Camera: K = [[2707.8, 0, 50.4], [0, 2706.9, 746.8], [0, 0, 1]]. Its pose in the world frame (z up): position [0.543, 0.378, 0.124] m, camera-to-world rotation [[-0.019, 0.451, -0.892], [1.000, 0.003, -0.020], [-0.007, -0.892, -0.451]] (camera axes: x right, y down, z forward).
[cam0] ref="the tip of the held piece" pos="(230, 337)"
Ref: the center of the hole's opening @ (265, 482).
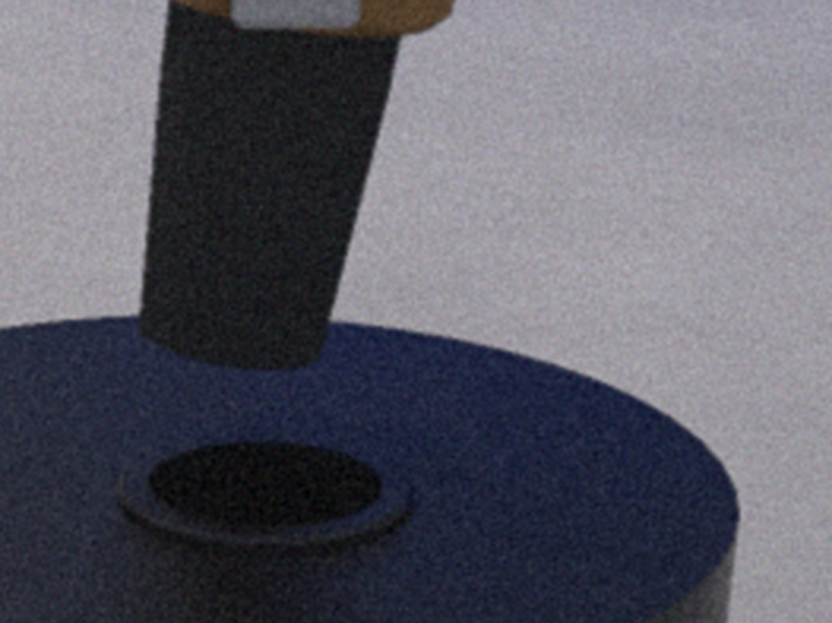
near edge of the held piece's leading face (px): (228, 367)
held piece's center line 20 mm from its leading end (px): (272, 88)
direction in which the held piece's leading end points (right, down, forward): [-0.13, 0.88, 0.45]
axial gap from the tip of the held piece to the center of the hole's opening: 6.9 mm
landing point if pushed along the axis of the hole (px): (228, 419)
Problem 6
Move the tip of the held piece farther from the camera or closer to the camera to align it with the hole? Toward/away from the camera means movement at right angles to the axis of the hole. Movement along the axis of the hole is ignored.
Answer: closer
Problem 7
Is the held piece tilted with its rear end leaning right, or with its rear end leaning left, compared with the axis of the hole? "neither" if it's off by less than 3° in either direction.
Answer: right
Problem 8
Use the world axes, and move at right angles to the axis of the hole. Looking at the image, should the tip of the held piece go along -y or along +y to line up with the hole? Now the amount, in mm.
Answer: +y, 2.3 mm
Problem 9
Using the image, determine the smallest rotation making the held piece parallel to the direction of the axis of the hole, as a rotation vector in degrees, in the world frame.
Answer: [8, 0, 0]
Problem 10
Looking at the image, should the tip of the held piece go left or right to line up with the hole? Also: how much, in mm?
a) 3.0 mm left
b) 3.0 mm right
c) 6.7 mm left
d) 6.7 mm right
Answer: b
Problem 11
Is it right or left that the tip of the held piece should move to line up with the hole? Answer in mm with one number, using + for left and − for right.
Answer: -3.0
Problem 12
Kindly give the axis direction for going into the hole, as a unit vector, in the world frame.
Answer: [0.00, 0.00, -1.00]
